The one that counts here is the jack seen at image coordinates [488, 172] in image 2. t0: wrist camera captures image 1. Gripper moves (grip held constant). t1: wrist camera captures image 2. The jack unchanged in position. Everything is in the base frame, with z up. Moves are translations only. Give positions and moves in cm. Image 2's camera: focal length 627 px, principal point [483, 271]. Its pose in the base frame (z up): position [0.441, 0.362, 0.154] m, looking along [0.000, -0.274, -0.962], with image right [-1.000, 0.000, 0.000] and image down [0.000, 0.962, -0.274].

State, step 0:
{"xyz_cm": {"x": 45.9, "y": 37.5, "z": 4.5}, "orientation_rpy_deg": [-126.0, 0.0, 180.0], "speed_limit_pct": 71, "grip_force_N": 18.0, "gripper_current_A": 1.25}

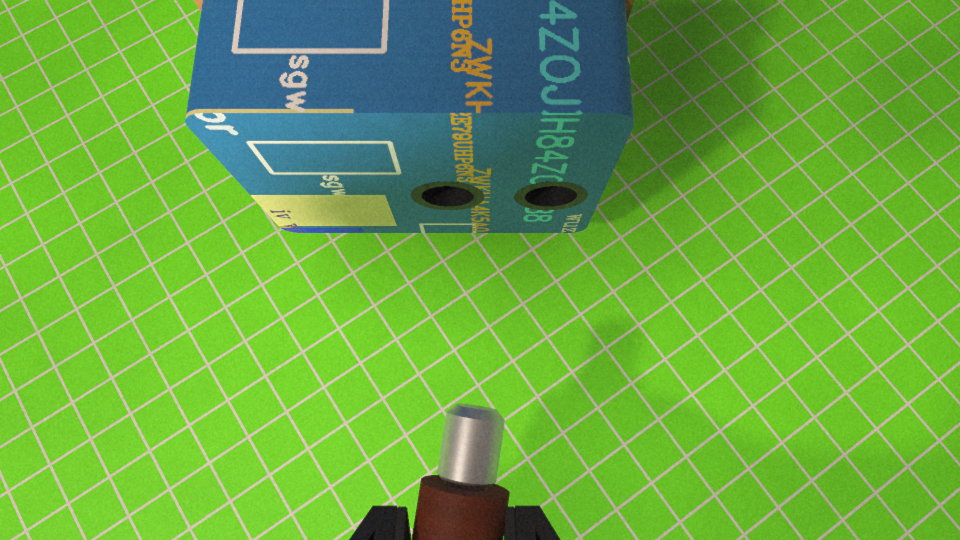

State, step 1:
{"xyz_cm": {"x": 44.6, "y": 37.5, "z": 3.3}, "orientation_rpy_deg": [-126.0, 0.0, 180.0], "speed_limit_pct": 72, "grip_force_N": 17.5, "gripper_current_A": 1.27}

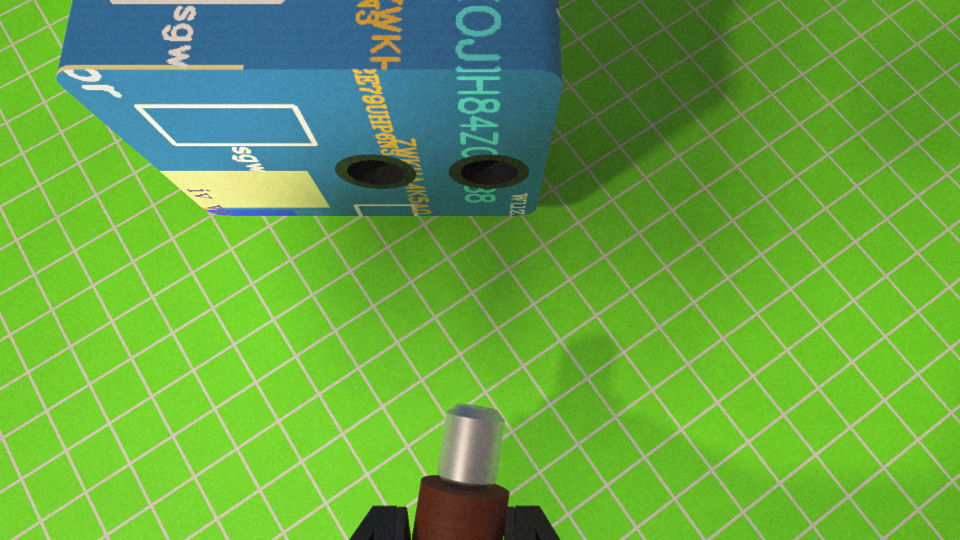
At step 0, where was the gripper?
{"x": 45.9, "y": 37.5, "z": 4.5}
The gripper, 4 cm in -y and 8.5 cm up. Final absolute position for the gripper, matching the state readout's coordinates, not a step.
{"x": 44.6, "y": 33.5, "z": 11.8}
